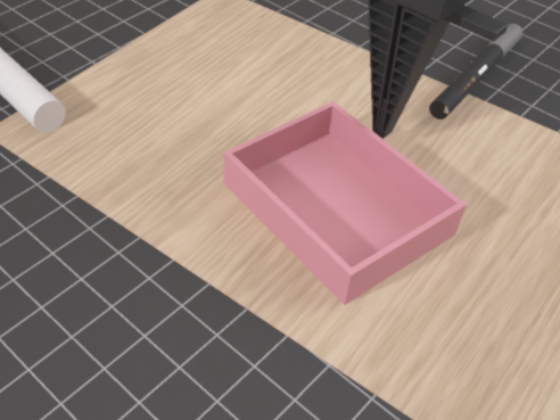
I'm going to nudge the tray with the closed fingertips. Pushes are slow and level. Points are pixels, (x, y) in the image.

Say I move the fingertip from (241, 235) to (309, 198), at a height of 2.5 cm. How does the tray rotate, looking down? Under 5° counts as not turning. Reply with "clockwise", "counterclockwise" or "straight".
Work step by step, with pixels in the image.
In the image, it goes mostly right.
The center of mass is at (337, 198). Projected to the push's height, it's at (340, 182).
The push's line passes through the center of mass.
Pushing right, through the center of mass, slides it with almost no turn.
Answer: straight
